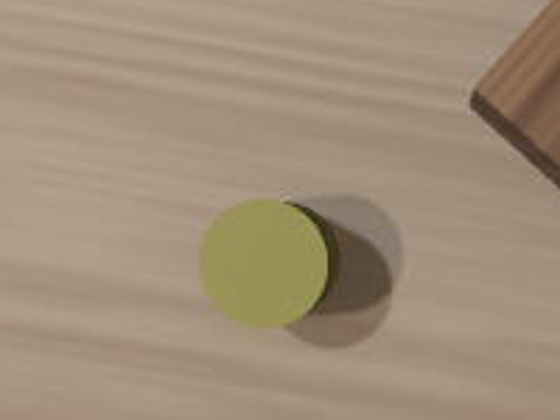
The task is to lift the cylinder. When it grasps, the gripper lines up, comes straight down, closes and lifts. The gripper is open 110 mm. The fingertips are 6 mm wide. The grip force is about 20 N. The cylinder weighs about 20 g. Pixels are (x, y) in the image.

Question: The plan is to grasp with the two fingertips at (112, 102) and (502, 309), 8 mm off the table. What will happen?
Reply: It slips out as the fingers close.
